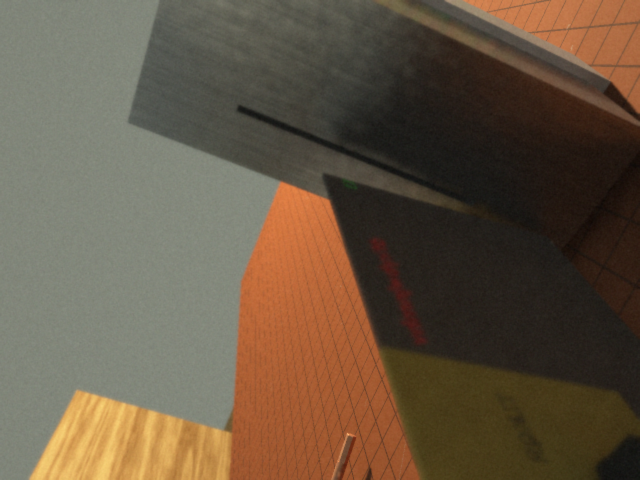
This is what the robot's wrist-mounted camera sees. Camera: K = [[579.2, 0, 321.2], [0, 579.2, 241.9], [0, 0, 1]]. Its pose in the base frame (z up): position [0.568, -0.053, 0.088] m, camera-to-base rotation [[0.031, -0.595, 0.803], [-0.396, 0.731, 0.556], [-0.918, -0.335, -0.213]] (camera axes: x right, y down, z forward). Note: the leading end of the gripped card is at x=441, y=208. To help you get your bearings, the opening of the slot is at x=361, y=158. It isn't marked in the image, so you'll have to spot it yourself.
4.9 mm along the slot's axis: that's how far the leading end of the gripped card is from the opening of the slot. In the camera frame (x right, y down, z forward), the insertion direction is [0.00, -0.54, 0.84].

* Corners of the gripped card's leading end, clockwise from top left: x=329, y=174, x=541, y=234, x=539, y=238, x=328, y=178
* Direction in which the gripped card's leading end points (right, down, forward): [-0.14, -0.53, 0.84]
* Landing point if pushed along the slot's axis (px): x=437, y=197
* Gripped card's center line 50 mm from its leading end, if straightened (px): x=505, y=385
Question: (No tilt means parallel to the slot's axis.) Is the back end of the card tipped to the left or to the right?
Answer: right
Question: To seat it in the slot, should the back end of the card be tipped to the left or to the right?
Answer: left
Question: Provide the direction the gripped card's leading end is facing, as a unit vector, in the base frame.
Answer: [0.98, 0.13, 0.13]
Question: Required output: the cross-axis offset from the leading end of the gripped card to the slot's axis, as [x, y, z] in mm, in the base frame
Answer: [0.1, -1.8, 19.1]
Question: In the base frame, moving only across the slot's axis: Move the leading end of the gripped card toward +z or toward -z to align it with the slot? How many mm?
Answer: +z, 19.1 mm
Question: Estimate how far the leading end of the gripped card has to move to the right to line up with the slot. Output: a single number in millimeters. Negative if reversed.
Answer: -13.3
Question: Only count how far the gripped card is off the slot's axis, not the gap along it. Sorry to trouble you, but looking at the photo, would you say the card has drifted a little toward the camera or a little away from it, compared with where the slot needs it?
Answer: away
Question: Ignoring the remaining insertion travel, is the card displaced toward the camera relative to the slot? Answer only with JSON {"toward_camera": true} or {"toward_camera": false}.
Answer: {"toward_camera": false}
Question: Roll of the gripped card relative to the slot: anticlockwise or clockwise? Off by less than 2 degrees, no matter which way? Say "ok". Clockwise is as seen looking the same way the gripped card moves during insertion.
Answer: Anticlockwise
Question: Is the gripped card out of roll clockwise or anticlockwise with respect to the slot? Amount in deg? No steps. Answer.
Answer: Anticlockwise, 3 degrees
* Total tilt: 8 degrees
